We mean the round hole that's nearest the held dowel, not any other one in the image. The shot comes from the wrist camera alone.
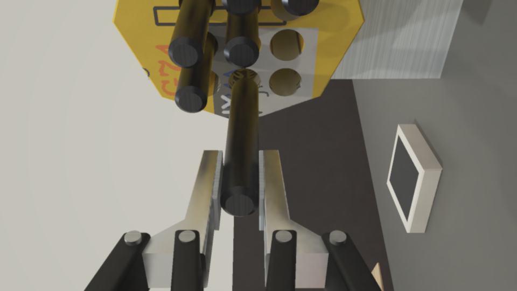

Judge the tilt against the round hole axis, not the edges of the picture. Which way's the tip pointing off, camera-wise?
Away from the camera.
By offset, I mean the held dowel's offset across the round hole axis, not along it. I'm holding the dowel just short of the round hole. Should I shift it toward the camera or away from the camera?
I should shift it away from the camera.
